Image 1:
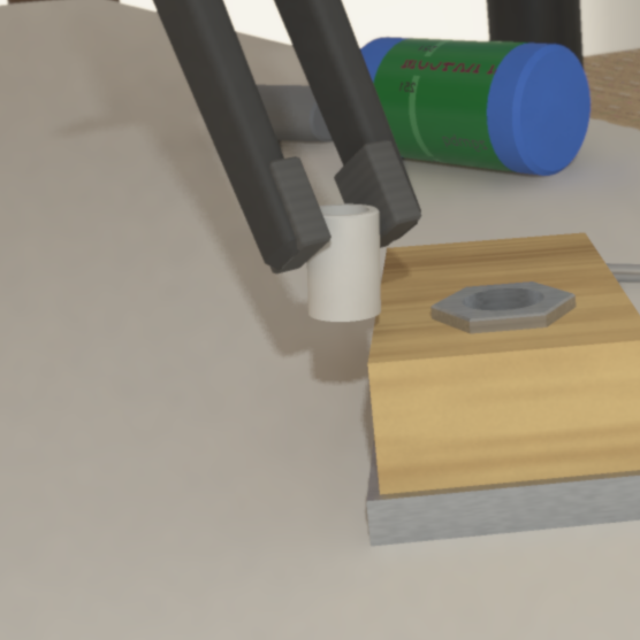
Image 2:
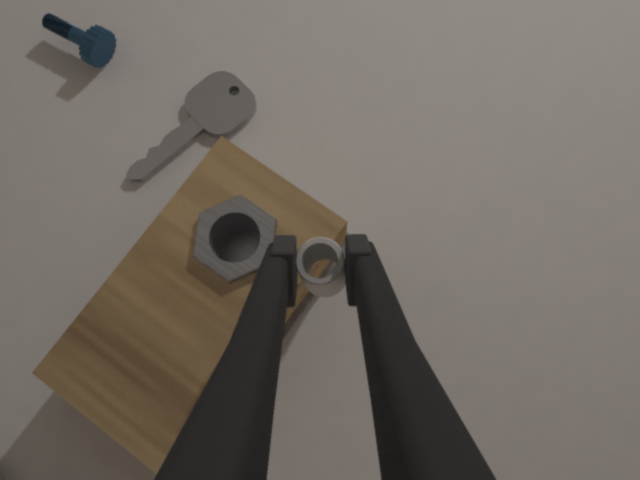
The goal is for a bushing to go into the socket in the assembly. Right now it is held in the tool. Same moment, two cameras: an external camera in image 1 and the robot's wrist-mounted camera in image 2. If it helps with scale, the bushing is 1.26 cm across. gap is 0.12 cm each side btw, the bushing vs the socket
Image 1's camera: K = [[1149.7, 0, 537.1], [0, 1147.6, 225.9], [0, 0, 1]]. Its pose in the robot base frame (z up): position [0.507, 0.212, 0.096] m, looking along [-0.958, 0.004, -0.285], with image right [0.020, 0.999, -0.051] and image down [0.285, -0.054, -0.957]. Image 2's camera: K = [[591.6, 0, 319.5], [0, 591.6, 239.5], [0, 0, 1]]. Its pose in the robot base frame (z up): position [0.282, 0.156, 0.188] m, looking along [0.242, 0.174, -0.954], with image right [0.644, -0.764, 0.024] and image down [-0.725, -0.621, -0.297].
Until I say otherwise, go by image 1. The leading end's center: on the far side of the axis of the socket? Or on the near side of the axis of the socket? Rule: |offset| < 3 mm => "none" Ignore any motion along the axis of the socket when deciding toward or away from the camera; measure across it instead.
near side
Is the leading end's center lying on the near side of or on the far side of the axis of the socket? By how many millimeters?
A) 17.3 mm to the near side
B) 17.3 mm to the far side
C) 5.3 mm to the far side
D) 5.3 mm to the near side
D
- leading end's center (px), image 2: [325, 275]
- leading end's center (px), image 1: [344, 312]
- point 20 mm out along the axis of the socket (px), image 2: [221, 219]
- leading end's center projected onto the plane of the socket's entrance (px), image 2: [325, 276]
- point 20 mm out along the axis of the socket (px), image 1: [496, 192]
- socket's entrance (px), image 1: [503, 299]
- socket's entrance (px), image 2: [234, 237]
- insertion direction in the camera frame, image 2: [0.03, 0.23, 0.97]
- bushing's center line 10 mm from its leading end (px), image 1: [343, 256]
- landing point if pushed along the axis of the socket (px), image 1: [345, 320]
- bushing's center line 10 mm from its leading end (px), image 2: [322, 267]
